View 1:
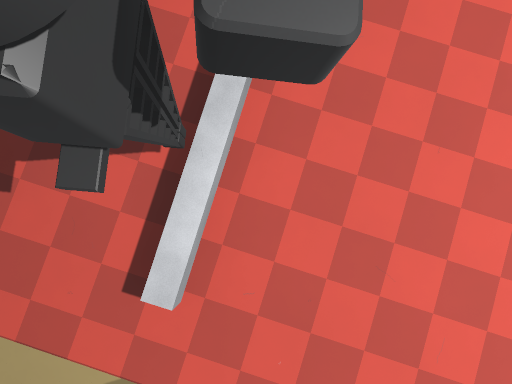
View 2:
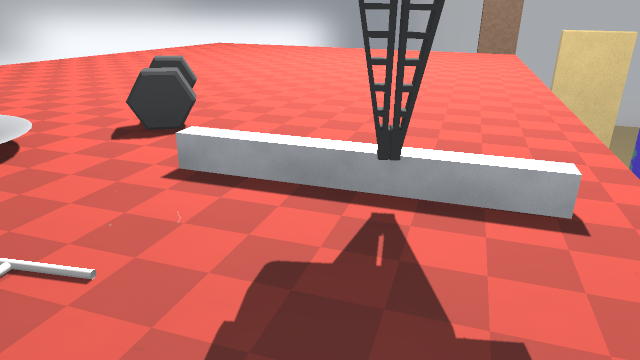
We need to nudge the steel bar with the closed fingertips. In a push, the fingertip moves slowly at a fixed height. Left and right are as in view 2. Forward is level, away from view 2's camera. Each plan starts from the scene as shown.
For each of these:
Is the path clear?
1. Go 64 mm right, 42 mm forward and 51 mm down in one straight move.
No
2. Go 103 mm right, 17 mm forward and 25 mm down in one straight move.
No
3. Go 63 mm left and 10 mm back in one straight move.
Yes
